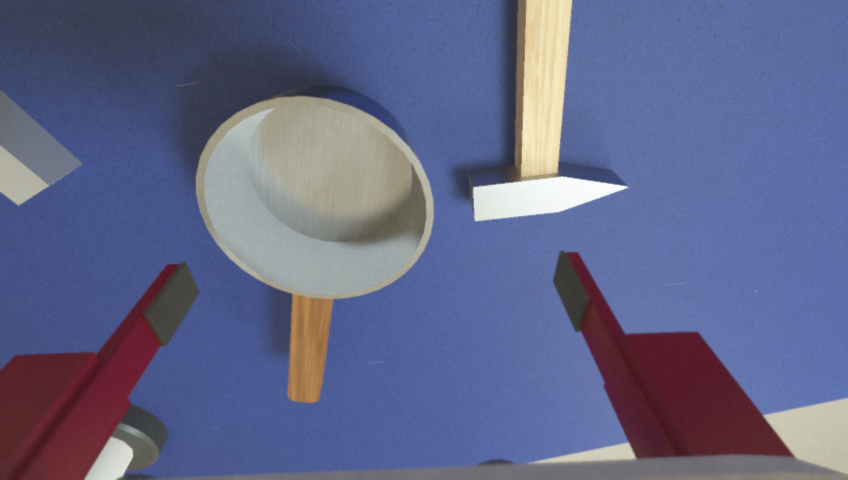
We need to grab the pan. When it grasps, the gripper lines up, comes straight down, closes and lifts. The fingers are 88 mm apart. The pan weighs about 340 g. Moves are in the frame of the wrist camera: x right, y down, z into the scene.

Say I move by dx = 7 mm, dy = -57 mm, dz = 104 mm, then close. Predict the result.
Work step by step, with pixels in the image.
Open fingertips: [326, 144] and [501, 140]
Their height above the table: 18 mm
Way in: clear.
The fingers overlap it by 26 mm from their tips.
Width at the pads: 12 mm
Once gripped, the pads press on it about 15° from head-on.
Weight: about 340 g
Center of mass: [326, 202], 58 mm horizontally from the middle of where it's gripped
That's more twist than the pads can resist.
Answer: It swings in the fingers, since they grip too far from its center of mass.

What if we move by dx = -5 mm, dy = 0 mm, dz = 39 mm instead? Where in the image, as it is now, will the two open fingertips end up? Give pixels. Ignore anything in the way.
[244, 266] and [503, 258]

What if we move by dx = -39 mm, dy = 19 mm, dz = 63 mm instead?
[185, 309] and [406, 302]

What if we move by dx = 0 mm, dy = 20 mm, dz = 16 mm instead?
[225, 344] and [537, 334]
